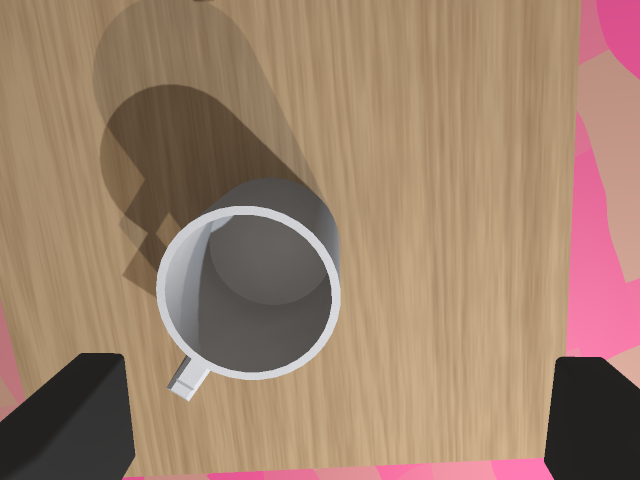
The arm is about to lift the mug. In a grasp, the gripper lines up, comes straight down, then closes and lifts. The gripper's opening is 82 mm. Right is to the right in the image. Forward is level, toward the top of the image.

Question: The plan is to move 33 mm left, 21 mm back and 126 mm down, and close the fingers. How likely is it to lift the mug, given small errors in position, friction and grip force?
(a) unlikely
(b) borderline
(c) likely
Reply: b

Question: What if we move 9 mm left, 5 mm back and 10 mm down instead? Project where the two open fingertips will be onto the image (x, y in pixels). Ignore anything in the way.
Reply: (106, 402) and (484, 406)

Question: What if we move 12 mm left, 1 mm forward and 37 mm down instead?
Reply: (137, 327) and (446, 329)

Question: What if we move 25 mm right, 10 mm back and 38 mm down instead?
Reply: (278, 363) and (583, 365)

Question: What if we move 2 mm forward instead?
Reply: (129, 398) and (550, 403)

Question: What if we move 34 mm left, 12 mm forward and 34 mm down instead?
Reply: (47, 290) and (364, 292)
